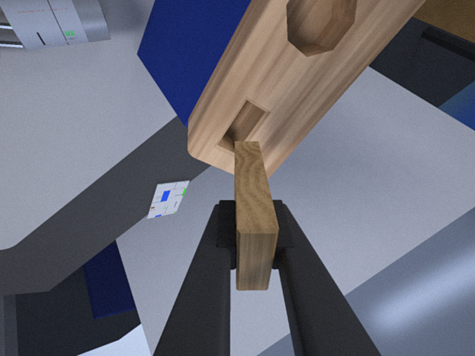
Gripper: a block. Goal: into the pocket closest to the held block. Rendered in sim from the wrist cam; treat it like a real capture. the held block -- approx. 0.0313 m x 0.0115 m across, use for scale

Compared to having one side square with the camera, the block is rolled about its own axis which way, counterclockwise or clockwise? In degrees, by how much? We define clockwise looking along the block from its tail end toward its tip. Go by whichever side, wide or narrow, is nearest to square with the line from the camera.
7° clockwise
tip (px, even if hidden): (245, 168)
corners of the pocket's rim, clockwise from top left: (247, 101), (266, 113), (235, 155), (217, 146)
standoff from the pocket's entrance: 35.6 mm
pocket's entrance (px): (241, 130)
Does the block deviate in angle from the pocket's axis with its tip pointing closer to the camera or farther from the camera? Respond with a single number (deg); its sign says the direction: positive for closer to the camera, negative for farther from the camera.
-7
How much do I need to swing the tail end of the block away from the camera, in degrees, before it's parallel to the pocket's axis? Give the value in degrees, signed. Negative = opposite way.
7
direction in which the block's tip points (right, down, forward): [-0.01, -0.58, 0.81]
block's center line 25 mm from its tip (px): (248, 198)
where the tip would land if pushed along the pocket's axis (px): (235, 135)
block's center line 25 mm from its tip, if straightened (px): (255, 201)
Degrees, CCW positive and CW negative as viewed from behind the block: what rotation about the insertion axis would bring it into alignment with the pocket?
-32°
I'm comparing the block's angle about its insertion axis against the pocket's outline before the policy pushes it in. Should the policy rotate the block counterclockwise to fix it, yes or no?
No.
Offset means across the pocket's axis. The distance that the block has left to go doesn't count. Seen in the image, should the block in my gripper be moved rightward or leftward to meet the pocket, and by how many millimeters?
Rightward, 4.6 mm
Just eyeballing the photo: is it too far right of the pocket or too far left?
It's too far left.
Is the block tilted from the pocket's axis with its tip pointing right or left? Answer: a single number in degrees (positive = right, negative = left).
6
